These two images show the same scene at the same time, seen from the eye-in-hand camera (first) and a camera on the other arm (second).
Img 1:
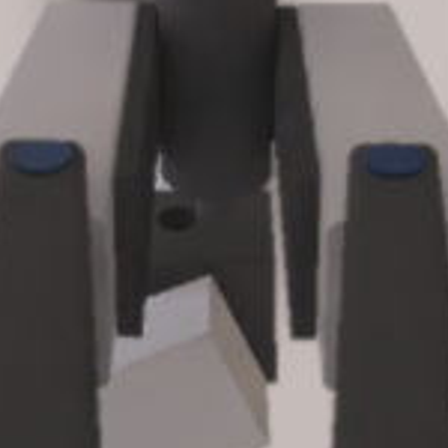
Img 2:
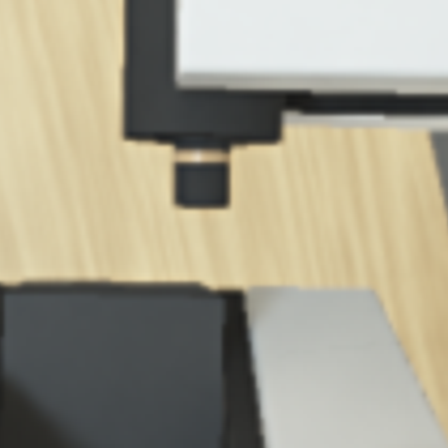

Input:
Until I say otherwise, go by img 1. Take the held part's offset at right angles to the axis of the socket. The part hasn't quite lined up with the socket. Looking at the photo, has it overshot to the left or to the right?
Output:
It has overshot to the right.
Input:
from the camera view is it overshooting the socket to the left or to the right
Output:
to the right
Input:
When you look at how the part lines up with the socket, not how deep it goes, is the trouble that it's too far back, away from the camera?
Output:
No
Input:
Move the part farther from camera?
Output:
Yes
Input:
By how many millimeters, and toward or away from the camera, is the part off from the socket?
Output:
7 mm toward the camera.
